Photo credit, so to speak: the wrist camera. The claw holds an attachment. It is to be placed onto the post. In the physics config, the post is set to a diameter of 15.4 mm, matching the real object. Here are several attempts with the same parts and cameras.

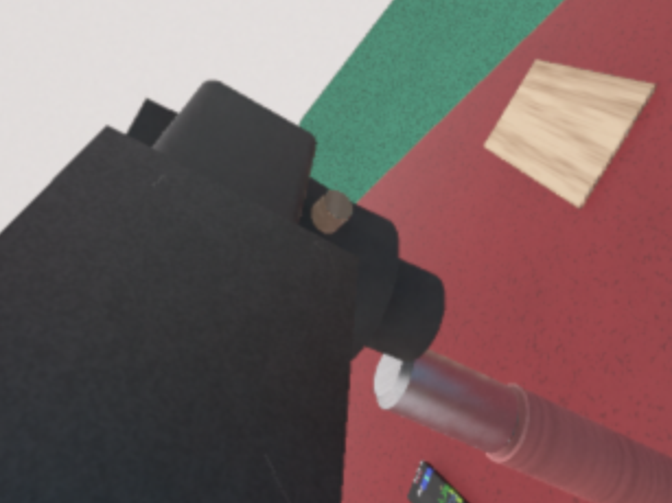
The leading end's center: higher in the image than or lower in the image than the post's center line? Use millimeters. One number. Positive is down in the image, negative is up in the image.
-13
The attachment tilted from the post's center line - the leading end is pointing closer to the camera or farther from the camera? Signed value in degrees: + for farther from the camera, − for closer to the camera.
+4
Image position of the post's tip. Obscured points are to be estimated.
(387, 369)
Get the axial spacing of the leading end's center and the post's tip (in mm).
1 mm

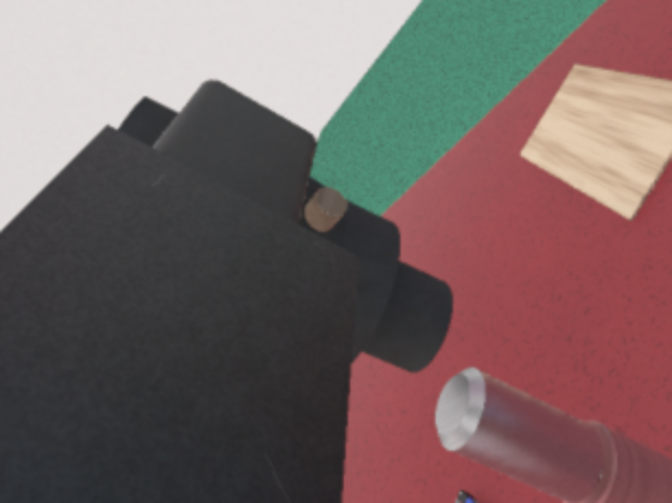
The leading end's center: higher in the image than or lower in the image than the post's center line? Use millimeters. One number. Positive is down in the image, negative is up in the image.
-11
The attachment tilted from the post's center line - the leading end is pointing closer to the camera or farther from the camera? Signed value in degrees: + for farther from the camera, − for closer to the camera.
0
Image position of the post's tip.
(452, 403)
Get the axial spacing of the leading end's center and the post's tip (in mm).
7 mm

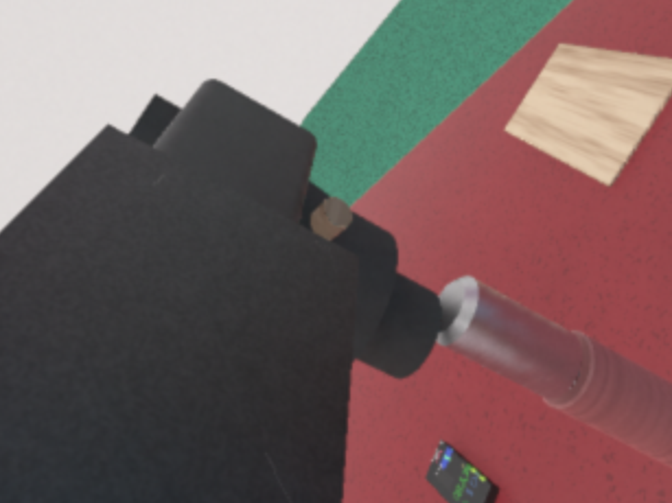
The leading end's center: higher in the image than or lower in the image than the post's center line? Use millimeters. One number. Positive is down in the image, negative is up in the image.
+8
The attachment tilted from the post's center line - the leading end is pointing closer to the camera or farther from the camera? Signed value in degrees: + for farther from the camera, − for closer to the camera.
+3
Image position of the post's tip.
(447, 305)
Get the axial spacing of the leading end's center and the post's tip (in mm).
2 mm
